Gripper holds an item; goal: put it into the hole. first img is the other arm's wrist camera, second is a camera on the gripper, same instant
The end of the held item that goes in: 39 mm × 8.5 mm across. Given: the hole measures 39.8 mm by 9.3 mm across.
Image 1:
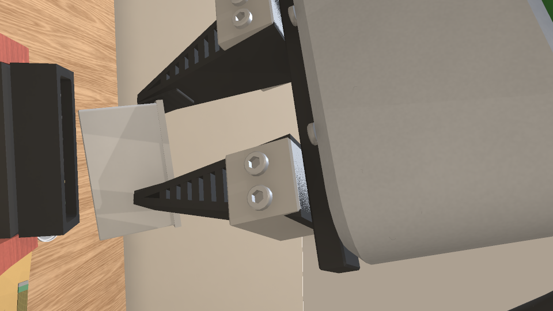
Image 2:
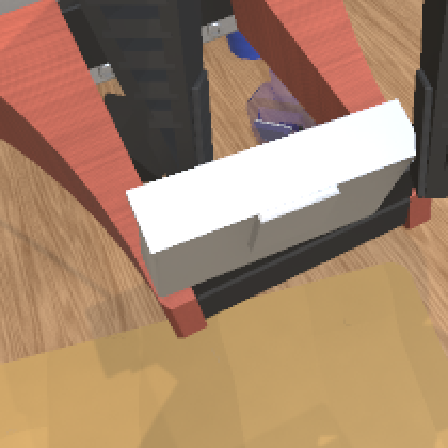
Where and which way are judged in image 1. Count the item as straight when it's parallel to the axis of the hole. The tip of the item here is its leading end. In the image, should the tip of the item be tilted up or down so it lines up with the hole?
up
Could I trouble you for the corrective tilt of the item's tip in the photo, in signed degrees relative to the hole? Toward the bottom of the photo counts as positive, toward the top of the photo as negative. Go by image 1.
-8°
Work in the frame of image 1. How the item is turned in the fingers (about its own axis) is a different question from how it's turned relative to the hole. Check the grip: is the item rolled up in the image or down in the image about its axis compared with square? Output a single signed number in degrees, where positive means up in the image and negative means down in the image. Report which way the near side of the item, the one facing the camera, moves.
-26
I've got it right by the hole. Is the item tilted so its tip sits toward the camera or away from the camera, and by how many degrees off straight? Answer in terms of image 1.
Tip toward the camera, 11°
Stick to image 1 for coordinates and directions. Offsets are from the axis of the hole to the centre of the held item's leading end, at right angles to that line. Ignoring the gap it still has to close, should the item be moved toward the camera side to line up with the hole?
Yes
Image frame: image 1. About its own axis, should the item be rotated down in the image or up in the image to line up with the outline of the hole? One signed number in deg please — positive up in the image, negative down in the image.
-1
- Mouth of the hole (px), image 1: (68, 149)
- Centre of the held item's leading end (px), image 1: (89, 175)
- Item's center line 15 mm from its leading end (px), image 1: (141, 167)
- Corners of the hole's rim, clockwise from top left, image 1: (59, 74), (71, 79), (76, 216), (66, 223)
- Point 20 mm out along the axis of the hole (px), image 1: (144, 148)
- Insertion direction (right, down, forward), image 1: [-0.98, 0.02, -0.21]
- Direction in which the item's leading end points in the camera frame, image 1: [-0.91, 0.15, -0.38]
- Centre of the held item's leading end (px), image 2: (263, 231)
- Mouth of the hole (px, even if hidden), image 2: (288, 185)
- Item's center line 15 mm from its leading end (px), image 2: (275, 195)
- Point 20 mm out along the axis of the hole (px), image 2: (282, 117)
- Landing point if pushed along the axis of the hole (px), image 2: (264, 239)
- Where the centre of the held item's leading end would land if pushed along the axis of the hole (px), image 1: (78, 175)
